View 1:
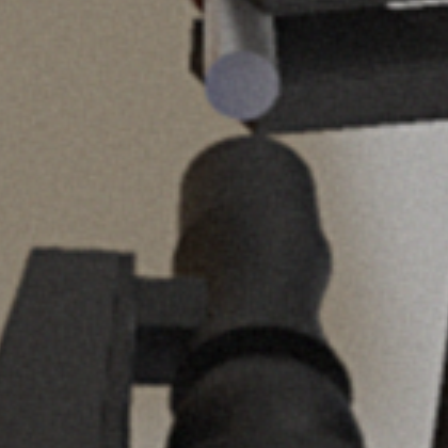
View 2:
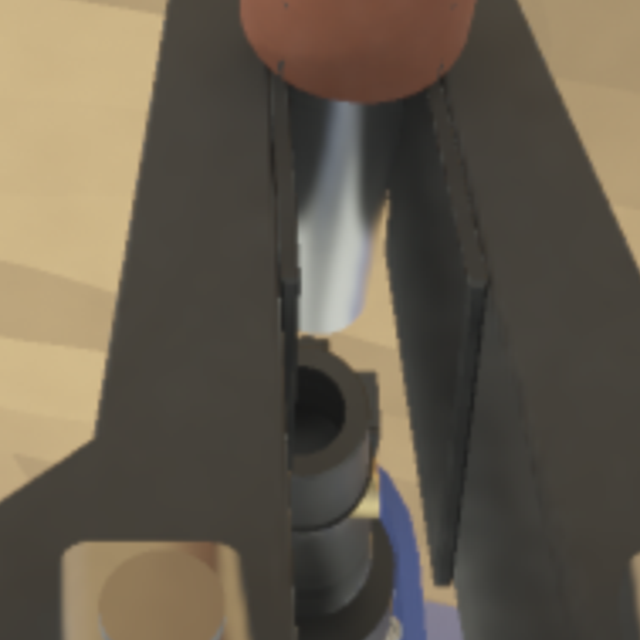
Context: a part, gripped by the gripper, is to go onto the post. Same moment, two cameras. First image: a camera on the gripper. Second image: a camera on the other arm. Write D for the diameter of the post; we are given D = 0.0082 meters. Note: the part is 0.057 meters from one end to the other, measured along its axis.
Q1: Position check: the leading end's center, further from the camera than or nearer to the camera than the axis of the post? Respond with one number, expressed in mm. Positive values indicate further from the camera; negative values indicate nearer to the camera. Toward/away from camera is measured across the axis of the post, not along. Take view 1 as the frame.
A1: 0.0
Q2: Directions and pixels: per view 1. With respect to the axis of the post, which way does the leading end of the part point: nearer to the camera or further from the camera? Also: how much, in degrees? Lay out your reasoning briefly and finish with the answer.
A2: If it were straight, the part would be seen about 28° from end-on
It's seen about 32° from end-on
Its rear end leans 32 - 28 = 4° further from the camera, so its leading end points nearer to the camera
So: 4° nearer
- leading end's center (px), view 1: (247, 192)
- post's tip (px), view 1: (241, 85)
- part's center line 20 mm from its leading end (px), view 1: (256, 323)
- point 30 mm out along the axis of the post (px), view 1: (248, 217)
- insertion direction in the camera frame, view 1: [-0.02, -0.43, 0.90]
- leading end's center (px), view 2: (300, 409)
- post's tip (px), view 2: (317, 284)
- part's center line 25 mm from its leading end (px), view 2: (305, 506)
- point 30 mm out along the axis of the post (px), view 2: (297, 428)
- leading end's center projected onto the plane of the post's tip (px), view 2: (317, 284)
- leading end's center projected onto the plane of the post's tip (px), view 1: (241, 85)
